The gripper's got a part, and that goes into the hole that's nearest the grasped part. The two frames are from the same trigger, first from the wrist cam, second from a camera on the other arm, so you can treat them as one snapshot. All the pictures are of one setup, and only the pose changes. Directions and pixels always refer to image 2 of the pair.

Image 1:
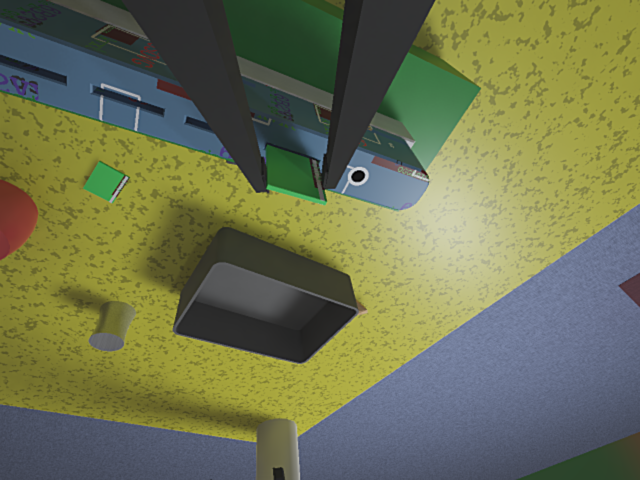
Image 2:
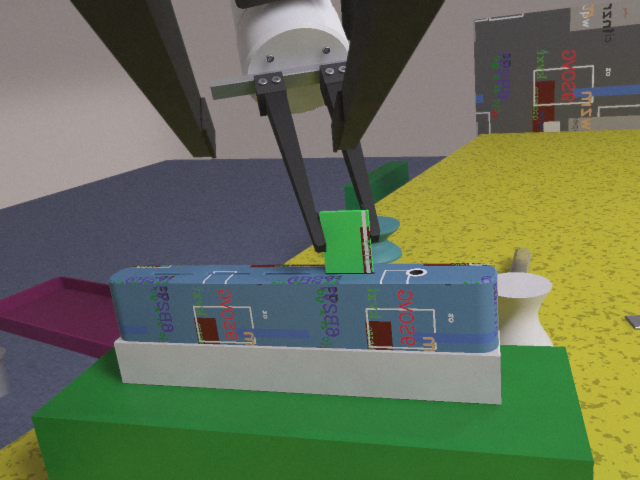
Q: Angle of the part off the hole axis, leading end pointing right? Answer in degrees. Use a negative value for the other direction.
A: 0

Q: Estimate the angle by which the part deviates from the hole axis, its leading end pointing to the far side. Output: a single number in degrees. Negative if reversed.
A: 0

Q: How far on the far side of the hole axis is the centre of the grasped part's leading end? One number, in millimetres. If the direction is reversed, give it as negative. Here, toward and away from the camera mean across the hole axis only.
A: 0

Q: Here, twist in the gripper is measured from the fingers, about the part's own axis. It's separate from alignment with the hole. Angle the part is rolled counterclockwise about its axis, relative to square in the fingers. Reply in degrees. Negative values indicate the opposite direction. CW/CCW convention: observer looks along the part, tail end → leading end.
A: -24
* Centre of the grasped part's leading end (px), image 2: [349, 272]
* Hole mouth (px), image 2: [349, 272]
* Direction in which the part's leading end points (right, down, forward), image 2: [0.11, 0.95, 0.29]
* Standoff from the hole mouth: 0 mm

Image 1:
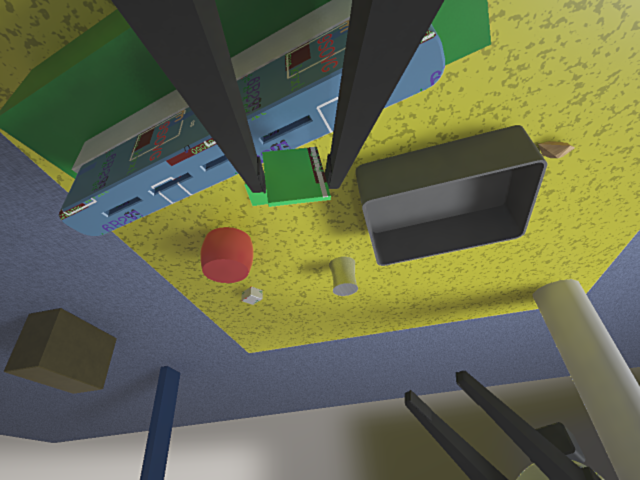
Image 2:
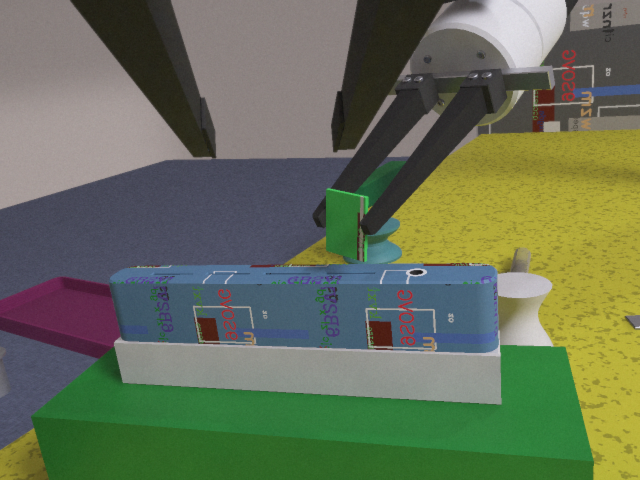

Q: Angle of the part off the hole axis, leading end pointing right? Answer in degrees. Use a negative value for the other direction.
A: -6

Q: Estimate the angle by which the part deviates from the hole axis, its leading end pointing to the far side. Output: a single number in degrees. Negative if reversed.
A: +2

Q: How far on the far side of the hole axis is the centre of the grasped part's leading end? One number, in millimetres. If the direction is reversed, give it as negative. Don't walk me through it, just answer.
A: -4

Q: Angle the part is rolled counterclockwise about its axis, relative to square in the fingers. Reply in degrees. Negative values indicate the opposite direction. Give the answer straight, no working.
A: 0

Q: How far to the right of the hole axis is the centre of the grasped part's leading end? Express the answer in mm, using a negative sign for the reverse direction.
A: -1
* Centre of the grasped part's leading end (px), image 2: [346, 255]
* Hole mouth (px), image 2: [349, 272]
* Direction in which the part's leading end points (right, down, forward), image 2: [0.01, 0.95, 0.32]
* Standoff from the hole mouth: 10 mm

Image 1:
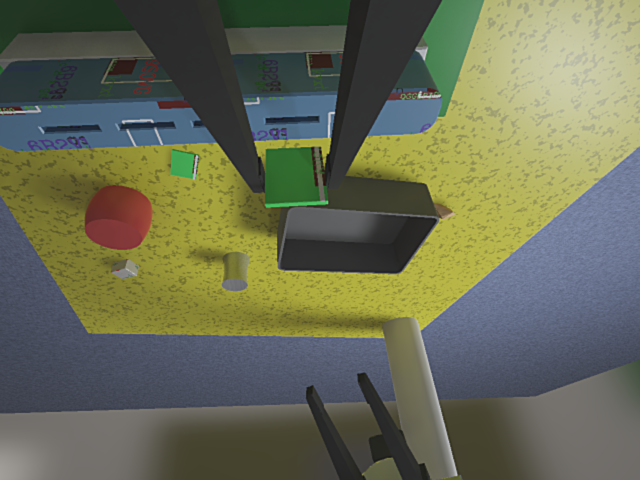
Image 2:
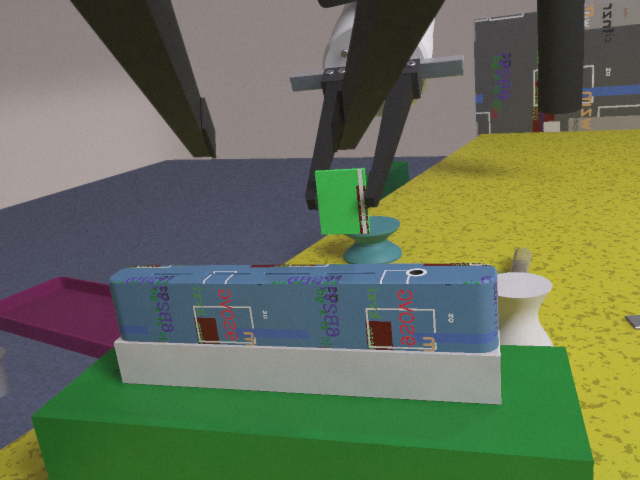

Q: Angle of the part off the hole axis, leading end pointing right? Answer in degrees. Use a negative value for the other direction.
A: 0

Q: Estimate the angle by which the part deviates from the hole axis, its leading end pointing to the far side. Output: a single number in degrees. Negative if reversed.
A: 0

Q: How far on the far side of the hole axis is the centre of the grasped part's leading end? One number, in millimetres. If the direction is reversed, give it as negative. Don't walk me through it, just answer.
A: 0

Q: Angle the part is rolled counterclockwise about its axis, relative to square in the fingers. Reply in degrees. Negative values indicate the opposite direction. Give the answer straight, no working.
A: 0

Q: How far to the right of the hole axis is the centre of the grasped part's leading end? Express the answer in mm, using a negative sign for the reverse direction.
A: 0
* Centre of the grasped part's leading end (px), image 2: [345, 233]
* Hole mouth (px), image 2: [349, 272]
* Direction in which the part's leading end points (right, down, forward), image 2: [0.11, 0.95, 0.29]
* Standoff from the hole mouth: 21 mm

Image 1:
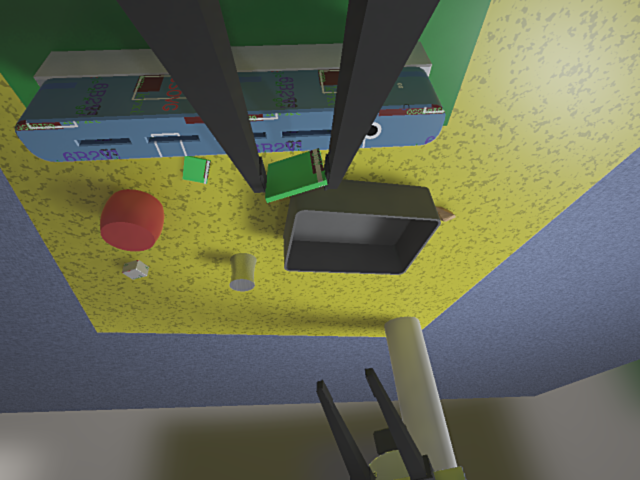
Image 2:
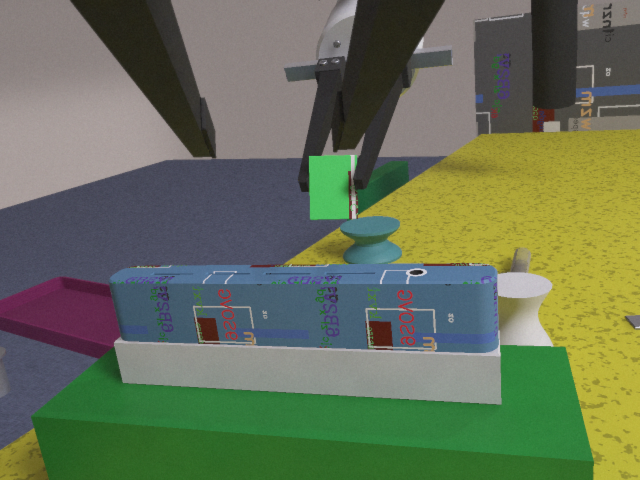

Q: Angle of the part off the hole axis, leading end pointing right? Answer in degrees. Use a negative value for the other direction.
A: -5

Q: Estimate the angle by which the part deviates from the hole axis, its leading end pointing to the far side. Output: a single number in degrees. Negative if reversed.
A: -18

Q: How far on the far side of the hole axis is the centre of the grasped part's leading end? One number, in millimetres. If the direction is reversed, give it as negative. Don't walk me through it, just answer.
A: +9

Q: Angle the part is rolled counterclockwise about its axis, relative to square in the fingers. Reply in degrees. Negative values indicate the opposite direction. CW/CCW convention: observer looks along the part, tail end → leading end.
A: +16

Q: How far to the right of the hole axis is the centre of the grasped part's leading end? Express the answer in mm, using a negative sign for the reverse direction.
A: -5
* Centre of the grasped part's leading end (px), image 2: [334, 219]
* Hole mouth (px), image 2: [349, 272]
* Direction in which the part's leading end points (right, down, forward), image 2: [0.02, 1.00, -0.01]
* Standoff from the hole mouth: 26 mm

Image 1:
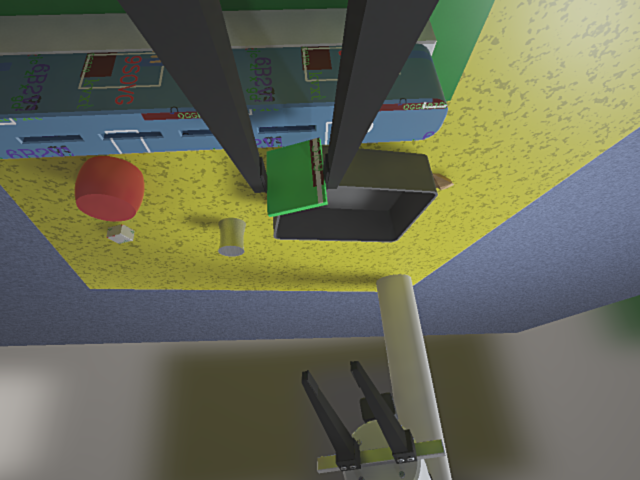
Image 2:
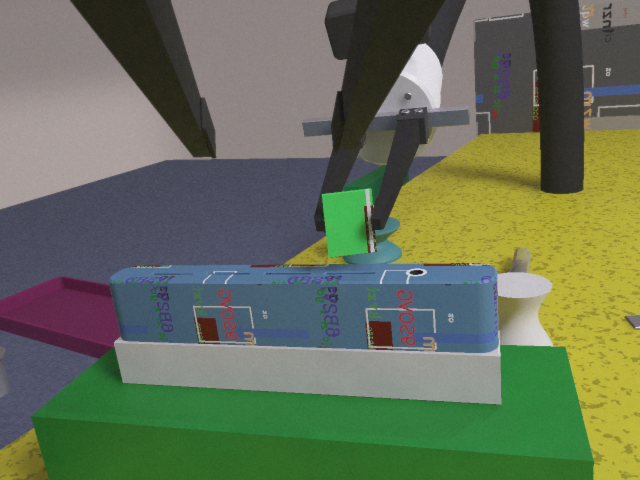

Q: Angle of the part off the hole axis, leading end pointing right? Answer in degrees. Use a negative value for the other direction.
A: 0

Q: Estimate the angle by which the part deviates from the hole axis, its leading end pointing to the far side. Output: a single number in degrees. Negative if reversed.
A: 0

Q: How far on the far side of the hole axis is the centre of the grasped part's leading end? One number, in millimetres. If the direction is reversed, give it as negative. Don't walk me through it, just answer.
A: 0

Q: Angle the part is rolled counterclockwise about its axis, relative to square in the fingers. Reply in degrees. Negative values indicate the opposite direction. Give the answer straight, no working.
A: +18

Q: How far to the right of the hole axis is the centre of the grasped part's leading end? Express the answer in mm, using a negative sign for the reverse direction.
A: +2
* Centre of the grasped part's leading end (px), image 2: [352, 254]
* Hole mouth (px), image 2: [349, 272]
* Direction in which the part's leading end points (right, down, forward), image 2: [0.11, 0.95, 0.29]
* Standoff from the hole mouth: 10 mm
